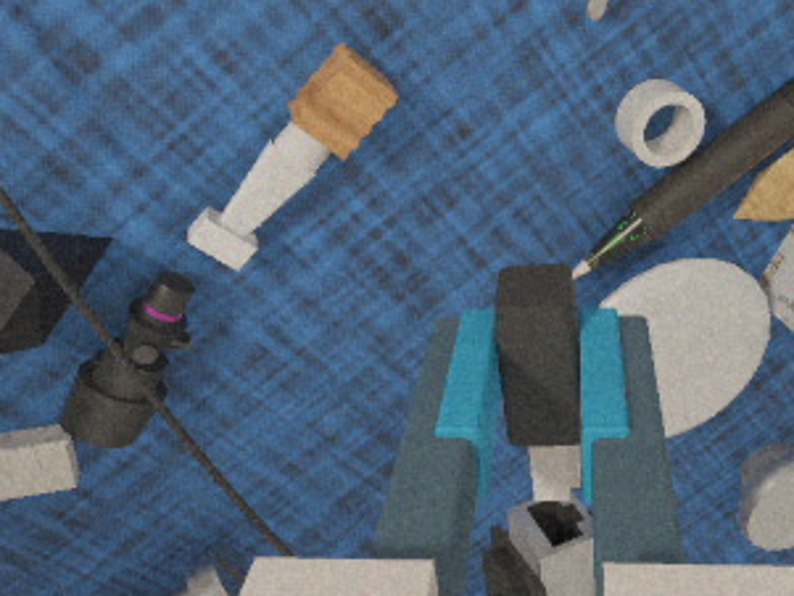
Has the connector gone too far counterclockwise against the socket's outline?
No
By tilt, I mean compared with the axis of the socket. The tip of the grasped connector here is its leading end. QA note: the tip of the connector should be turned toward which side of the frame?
Left
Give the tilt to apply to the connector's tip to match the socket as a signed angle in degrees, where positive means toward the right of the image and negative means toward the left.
-2°
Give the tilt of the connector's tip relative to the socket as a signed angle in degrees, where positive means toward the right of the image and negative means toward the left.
+2°
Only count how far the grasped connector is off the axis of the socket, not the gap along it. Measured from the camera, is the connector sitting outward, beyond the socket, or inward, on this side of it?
Outward
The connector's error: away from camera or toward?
Away from the camera.
